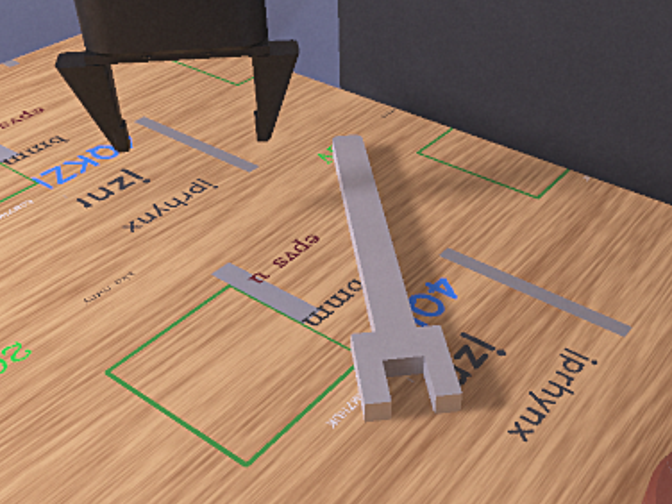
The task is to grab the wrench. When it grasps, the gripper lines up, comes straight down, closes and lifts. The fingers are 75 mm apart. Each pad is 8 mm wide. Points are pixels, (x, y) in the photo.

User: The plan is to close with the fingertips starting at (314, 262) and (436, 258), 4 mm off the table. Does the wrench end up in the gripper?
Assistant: Yes.
